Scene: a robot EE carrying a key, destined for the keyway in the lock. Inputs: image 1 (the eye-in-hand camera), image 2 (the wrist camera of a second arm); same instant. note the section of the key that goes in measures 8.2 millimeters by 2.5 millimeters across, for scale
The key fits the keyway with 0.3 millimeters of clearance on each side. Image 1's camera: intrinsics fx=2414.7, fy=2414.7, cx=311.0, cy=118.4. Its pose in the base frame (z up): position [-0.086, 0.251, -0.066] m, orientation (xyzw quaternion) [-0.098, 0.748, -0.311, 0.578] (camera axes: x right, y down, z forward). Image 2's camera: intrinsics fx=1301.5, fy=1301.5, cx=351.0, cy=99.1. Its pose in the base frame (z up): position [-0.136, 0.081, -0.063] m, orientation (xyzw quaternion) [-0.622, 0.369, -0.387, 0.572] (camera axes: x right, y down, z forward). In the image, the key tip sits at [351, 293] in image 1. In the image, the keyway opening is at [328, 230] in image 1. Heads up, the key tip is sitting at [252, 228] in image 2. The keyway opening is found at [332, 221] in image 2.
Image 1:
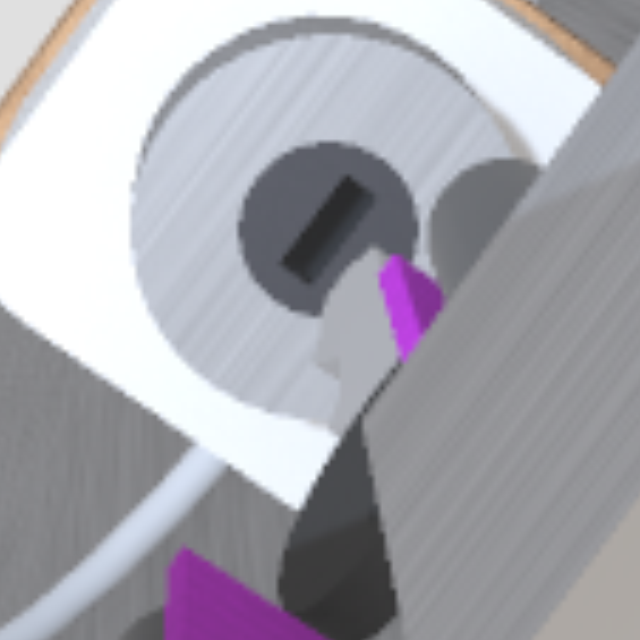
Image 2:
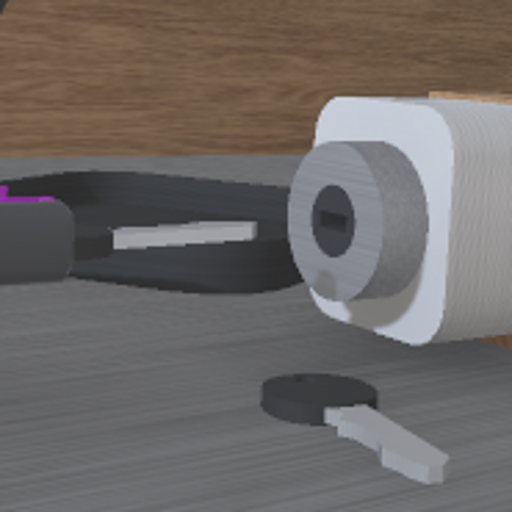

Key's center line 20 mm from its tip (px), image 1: [374, 371]
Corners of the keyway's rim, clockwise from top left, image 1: [345, 173], [378, 197], [311, 286], [278, 263]
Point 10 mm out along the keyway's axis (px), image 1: [335, 259]
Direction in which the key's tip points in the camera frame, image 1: [-0.06, -0.18, 0.98]
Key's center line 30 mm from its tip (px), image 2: [106, 238]
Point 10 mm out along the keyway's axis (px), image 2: [290, 223]
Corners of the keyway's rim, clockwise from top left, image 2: [320, 209], [347, 216], [346, 232], [319, 225]
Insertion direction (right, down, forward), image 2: [0.79, 0.02, 0.61]
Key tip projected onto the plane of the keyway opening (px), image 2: [332, 225]
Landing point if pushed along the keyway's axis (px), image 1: [336, 235]
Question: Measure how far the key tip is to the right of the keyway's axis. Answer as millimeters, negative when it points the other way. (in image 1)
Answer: 0.6
